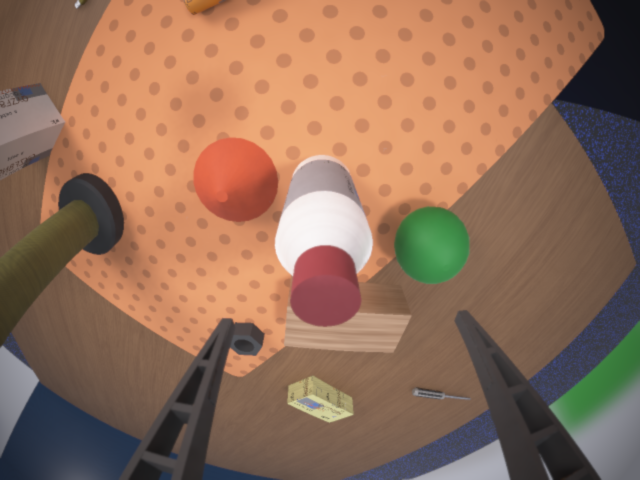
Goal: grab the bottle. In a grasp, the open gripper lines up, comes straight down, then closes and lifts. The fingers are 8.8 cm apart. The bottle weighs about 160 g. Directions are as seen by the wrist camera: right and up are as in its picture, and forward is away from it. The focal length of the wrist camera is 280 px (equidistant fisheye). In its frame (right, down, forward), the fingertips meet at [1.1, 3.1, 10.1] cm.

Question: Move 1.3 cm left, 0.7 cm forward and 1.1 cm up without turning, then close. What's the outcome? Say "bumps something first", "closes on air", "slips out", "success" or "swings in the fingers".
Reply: success

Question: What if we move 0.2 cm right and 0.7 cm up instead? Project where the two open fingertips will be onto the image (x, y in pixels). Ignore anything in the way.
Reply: [237, 306] and [460, 299]

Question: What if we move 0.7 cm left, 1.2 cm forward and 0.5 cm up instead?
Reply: [226, 302] and [429, 298]

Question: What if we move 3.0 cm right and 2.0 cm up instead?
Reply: [312, 272] and [515, 263]

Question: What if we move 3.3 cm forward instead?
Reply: [254, 304] and [427, 299]
